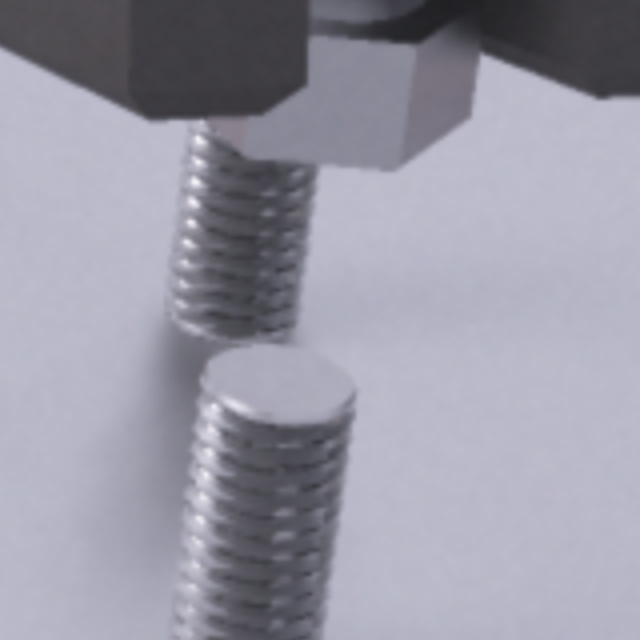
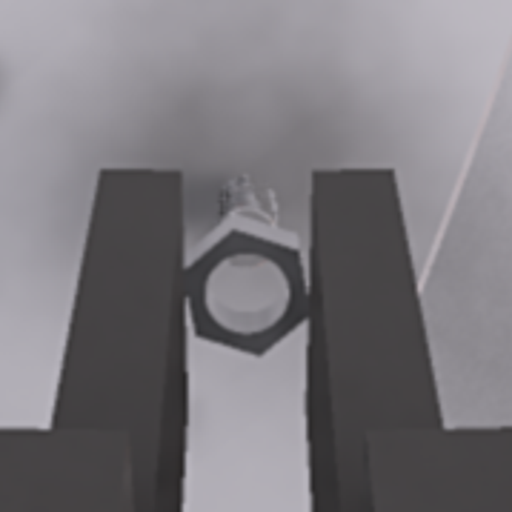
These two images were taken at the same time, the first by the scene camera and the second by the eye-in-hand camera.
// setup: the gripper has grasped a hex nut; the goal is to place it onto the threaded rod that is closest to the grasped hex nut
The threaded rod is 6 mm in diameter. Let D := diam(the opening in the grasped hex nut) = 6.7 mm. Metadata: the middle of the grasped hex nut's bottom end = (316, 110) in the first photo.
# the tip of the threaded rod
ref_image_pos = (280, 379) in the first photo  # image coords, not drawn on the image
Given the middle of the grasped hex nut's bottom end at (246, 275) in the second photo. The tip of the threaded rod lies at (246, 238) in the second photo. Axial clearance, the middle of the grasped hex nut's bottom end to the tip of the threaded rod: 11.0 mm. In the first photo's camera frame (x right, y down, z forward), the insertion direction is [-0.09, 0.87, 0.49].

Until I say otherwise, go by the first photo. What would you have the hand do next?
It's lined up and straight, so slide it straight on.
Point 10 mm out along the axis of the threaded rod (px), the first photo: (314, 136)
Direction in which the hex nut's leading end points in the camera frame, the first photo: [-0.09, 0.87, 0.49]
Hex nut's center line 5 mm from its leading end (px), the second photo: (246, 293)
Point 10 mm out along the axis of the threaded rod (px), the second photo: (246, 270)
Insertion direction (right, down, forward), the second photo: [0.00, -0.14, 0.99]
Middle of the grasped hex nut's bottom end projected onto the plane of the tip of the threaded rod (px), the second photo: (246, 239)
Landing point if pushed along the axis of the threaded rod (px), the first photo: (279, 378)
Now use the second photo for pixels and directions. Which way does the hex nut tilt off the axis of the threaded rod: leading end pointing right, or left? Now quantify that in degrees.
0°
